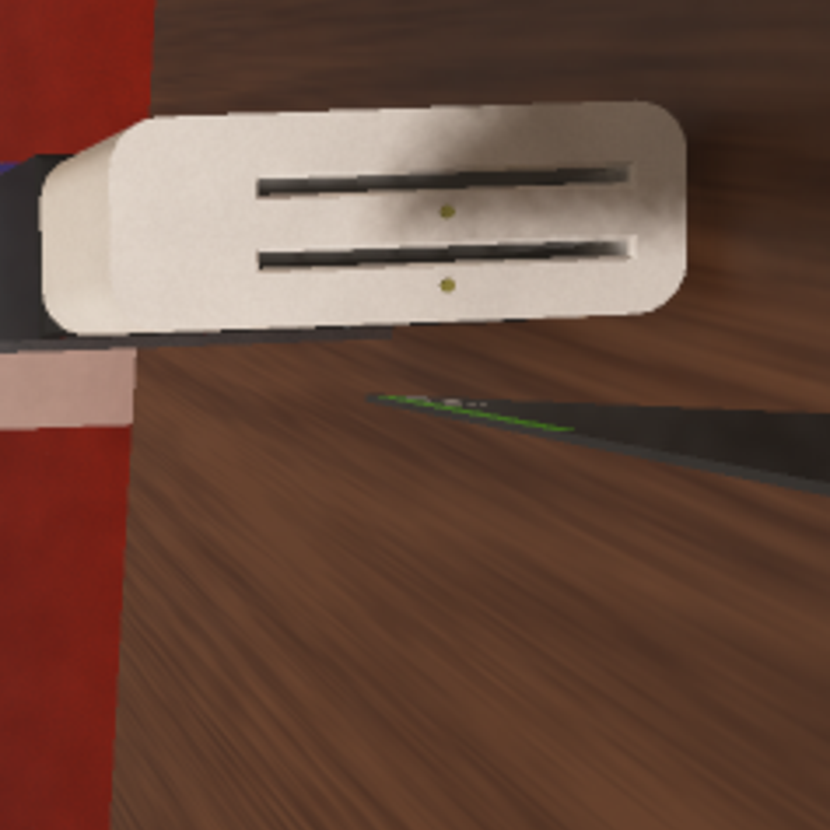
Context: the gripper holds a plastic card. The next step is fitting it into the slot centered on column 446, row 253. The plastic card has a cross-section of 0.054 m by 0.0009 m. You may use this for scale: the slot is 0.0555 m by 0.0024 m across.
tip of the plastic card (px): (592, 407)
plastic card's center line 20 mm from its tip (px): (715, 426)
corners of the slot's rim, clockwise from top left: (261, 252), (631, 239), (631, 255), (261, 268)
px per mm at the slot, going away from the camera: 6.7
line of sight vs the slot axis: 30 degrees
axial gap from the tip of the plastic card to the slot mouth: 38.7 mm
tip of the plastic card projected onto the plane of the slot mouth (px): (413, 396)
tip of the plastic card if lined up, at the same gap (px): (635, 229)

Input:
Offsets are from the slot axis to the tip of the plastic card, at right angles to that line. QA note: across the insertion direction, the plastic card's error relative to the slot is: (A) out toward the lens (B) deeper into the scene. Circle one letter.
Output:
A

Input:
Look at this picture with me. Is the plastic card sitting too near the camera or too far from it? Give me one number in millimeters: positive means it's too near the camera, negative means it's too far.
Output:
+5.3 mm

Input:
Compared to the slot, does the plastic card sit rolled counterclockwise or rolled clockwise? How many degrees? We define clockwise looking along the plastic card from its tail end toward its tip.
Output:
4 degrees clockwise

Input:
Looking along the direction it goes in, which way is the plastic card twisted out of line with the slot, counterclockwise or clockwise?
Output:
It's twisted 4° clockwise out of line.

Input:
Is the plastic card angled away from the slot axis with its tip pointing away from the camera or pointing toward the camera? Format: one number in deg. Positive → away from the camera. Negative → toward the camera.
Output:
3

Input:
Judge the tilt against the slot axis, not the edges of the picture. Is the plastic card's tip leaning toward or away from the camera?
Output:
It's leaning away from the camera.

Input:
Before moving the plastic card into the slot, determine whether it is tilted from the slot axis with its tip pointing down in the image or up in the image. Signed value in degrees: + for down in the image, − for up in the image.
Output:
-3
